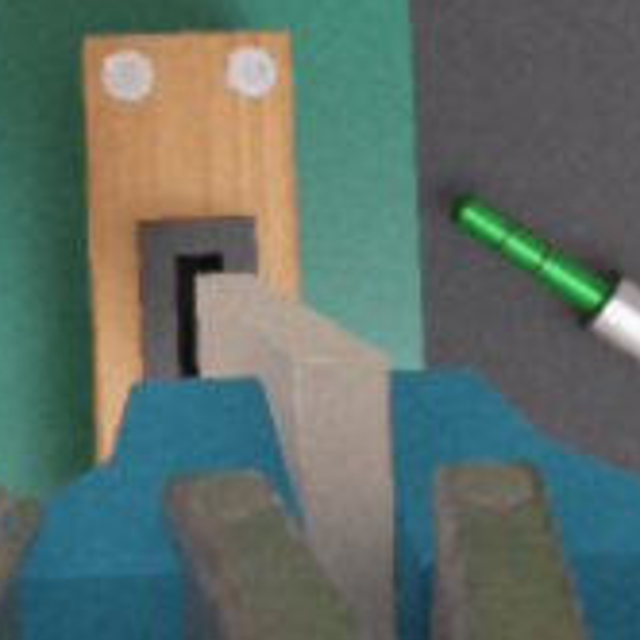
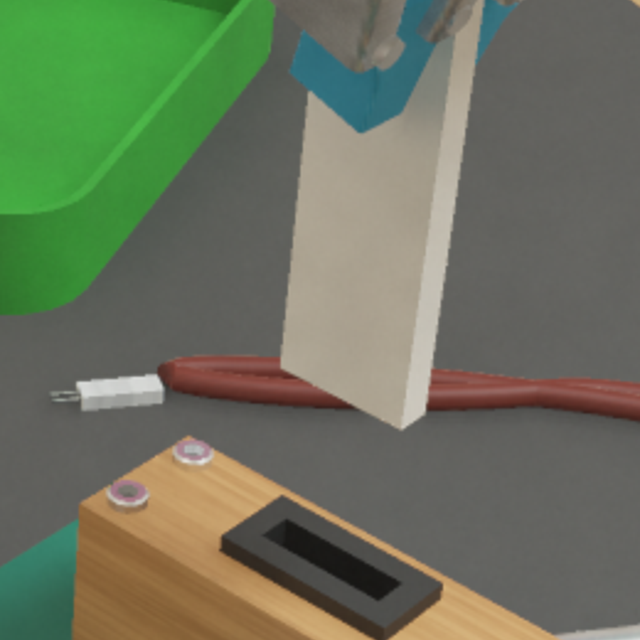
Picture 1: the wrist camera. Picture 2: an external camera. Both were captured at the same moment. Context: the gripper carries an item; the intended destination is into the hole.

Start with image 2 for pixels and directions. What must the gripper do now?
It's lined up and straight, so slide it straight in.
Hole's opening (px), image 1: (202, 343)
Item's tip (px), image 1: (226, 378)
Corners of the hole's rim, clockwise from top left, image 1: (174, 254), (223, 252), (229, 432), (180, 434)
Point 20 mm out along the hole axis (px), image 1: (217, 364)
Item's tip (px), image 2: (351, 391)
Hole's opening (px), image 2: (331, 559)
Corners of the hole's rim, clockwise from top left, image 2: (261, 535), (286, 518), (403, 583), (378, 601)
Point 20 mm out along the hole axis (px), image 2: (344, 456)
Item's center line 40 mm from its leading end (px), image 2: (380, 158)
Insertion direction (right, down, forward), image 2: [-0.10, 0.83, 0.55]
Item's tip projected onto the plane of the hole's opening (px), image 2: (330, 559)
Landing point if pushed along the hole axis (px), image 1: (200, 343)
